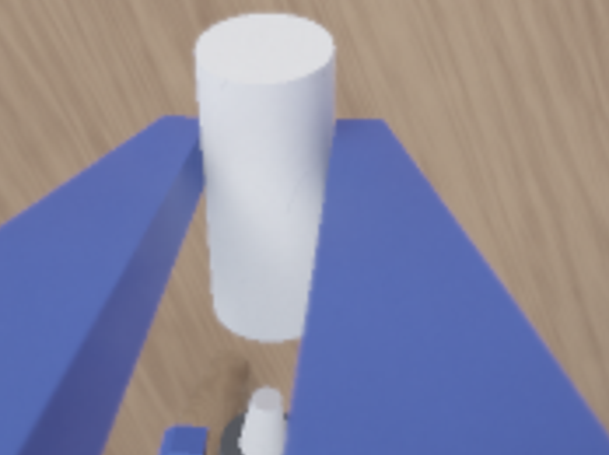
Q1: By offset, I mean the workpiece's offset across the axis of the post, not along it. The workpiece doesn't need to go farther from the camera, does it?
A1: No, it doesn't.
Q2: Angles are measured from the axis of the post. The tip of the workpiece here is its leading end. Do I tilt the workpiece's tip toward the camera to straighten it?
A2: No.
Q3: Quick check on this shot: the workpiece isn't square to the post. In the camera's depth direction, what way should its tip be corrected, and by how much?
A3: Away from the camera, 4°
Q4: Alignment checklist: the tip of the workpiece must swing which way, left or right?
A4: left
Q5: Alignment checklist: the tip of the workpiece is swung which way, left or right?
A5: right
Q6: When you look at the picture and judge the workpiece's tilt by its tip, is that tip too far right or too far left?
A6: The tip is too far right.
